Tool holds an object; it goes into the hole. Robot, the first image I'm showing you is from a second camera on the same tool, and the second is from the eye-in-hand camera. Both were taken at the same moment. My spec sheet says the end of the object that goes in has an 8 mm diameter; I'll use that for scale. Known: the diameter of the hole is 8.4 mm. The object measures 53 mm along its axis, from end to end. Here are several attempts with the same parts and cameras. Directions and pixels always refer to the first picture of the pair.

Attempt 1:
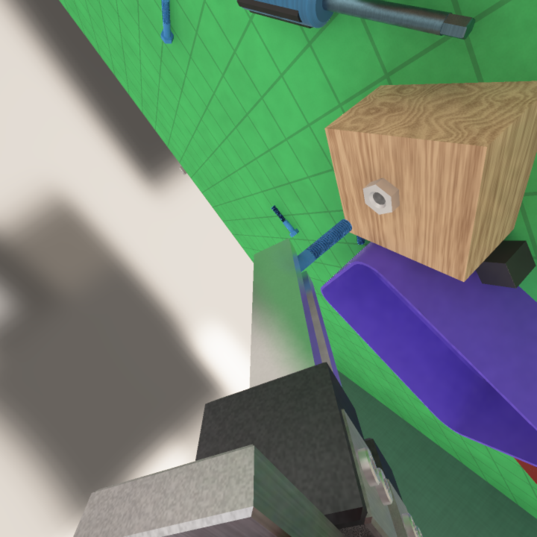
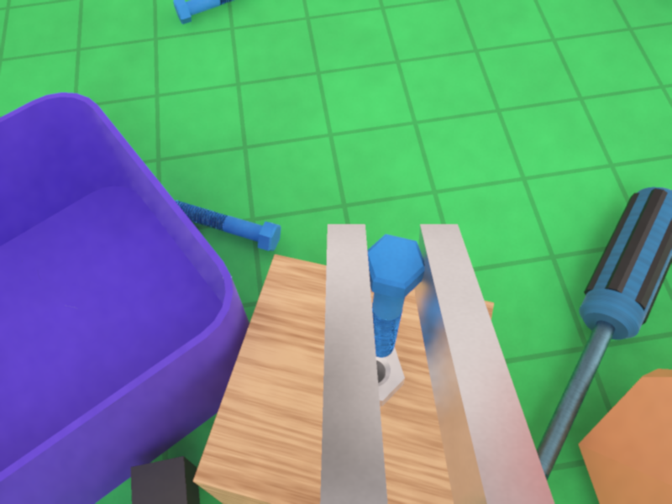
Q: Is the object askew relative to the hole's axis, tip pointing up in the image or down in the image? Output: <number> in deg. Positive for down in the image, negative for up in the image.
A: 2
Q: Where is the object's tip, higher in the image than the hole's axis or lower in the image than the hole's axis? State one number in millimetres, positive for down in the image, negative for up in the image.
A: -1.0
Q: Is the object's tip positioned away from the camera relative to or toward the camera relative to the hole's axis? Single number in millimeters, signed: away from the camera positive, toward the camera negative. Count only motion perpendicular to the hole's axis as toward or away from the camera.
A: -2.0
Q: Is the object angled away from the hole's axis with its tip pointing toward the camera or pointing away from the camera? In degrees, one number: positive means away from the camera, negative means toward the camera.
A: 1
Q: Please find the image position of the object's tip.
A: x=346, y=224
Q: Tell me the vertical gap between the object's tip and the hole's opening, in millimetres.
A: 25.3 mm

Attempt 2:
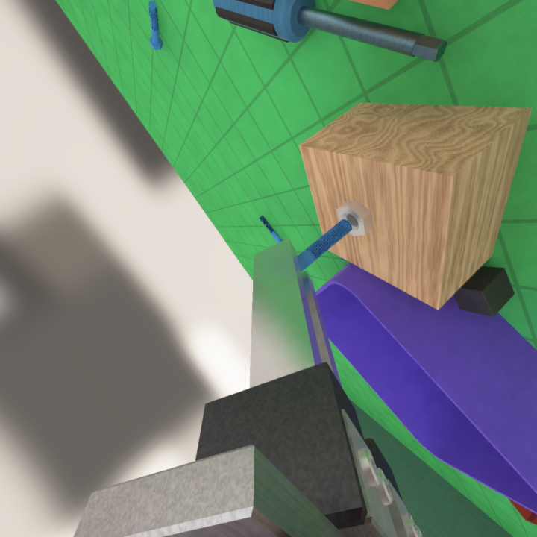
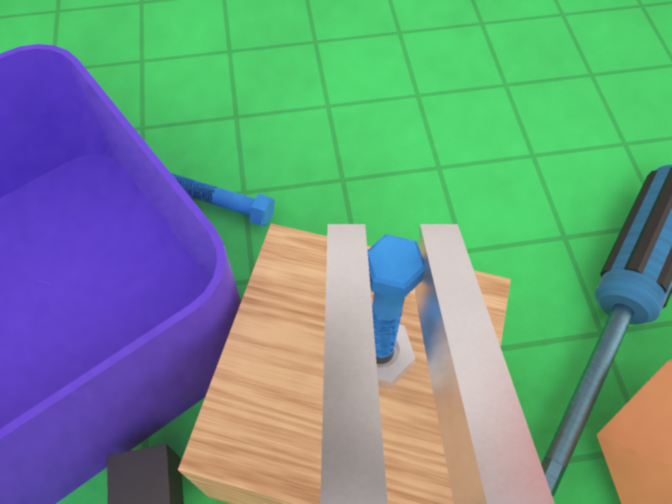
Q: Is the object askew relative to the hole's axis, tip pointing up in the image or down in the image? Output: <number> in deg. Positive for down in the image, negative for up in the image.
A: 0
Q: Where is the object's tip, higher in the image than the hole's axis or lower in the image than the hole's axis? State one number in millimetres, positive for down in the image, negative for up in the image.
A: 0.0
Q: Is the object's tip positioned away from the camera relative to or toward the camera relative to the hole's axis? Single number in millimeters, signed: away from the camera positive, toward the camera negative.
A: 0.0
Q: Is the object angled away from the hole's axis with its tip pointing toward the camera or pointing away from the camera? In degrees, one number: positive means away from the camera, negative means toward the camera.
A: 0
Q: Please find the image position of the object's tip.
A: x=346, y=224
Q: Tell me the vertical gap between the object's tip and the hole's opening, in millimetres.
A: 2.8 mm

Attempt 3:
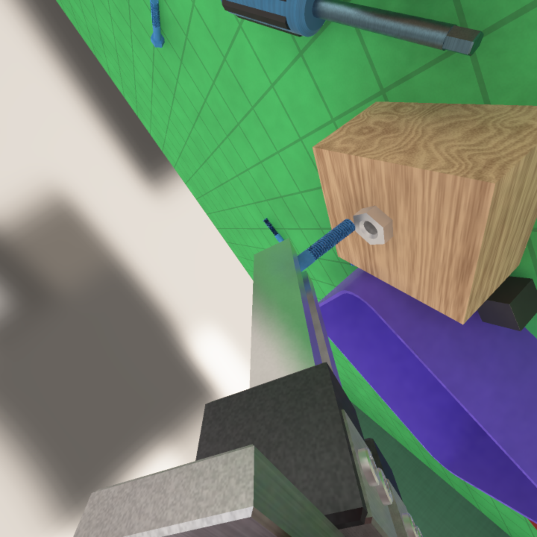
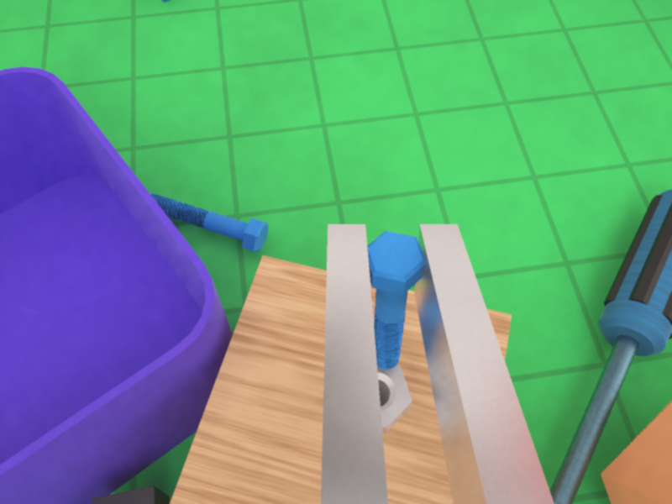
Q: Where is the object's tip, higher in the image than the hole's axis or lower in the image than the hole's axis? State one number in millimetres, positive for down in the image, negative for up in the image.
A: -7.9
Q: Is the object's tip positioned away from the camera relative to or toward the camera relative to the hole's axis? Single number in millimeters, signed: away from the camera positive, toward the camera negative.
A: 6.0
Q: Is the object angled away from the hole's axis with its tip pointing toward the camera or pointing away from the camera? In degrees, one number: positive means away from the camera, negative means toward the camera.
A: -5
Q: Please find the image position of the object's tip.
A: x=350, y=224
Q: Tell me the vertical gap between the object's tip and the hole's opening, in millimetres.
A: 1.9 mm

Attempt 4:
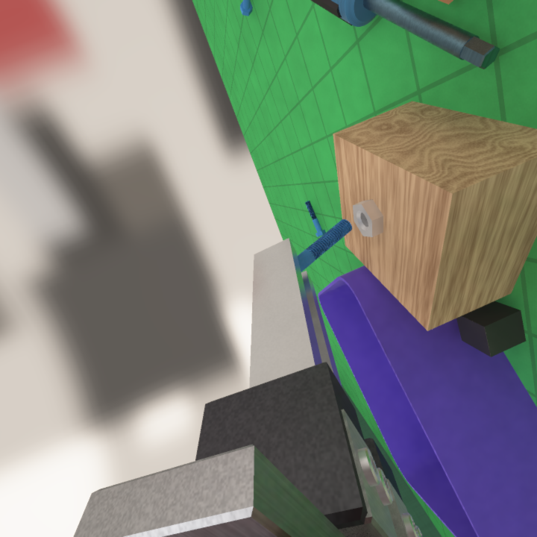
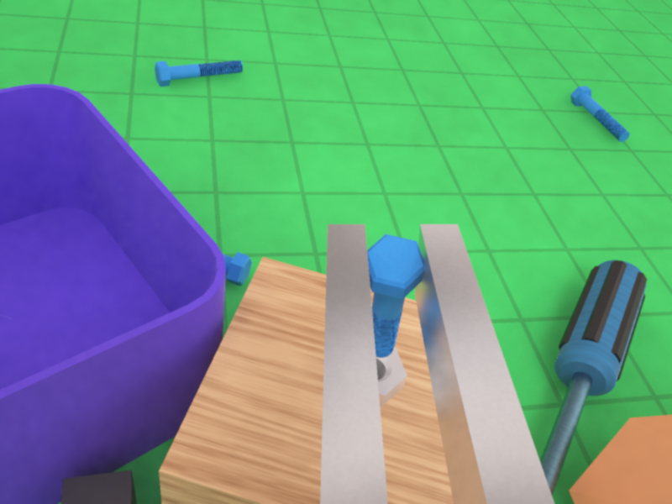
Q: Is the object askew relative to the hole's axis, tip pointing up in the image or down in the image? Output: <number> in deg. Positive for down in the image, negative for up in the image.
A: -15
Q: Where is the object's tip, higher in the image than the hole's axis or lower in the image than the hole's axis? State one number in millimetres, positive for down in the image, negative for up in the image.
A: -1.3
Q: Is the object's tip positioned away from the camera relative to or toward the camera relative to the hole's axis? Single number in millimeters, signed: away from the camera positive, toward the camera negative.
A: 1.0
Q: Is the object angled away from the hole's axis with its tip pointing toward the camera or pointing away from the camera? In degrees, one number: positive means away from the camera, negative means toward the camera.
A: 11
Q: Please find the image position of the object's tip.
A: x=346, y=224
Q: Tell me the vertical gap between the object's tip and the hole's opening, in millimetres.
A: 8.2 mm

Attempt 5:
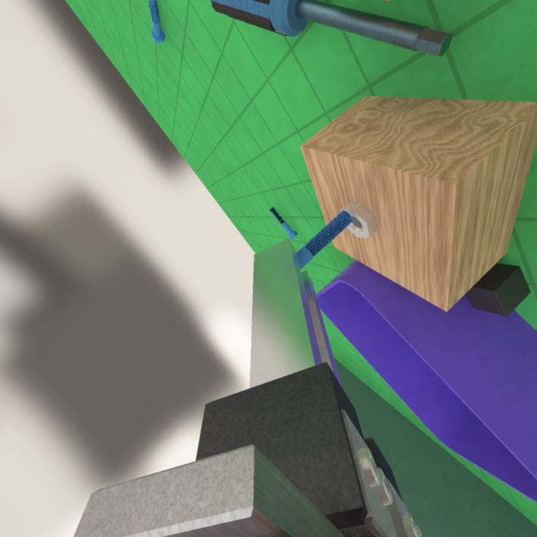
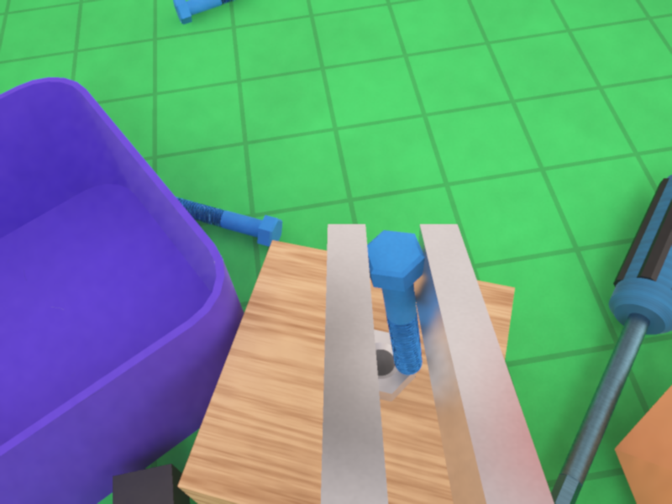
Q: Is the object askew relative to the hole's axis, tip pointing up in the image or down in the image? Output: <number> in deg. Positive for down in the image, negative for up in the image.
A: -2
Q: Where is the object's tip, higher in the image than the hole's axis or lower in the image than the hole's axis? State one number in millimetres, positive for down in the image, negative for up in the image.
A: -5.4
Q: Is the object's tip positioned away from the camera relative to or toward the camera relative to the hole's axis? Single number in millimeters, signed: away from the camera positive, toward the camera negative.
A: -6.3
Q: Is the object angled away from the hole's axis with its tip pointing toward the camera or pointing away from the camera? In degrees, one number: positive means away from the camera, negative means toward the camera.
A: -7
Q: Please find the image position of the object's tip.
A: x=347, y=215
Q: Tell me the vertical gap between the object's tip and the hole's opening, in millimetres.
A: 3.0 mm
